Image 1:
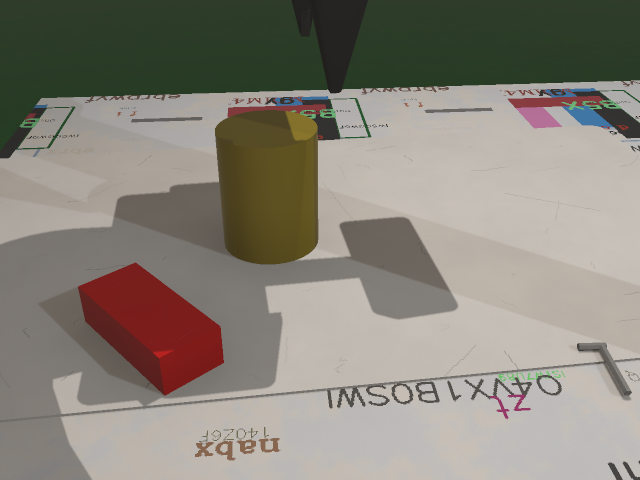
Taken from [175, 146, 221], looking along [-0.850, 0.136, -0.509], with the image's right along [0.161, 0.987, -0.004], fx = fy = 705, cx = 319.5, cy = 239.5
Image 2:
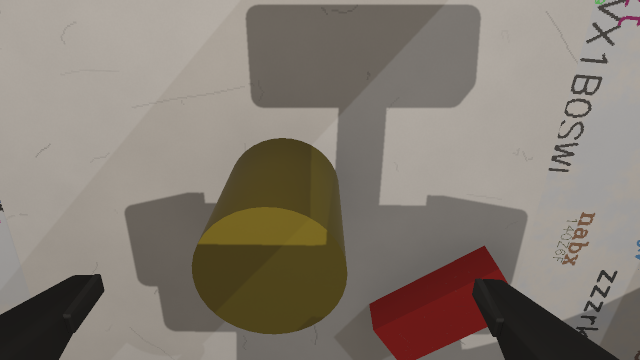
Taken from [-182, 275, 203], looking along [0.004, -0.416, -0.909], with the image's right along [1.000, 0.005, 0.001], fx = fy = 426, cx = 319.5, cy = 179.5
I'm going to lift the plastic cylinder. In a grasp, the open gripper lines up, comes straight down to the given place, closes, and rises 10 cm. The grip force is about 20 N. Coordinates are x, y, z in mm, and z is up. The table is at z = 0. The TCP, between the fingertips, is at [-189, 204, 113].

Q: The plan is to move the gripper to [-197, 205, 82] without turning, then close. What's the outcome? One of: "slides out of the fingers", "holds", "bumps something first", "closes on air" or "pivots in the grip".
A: closes on air
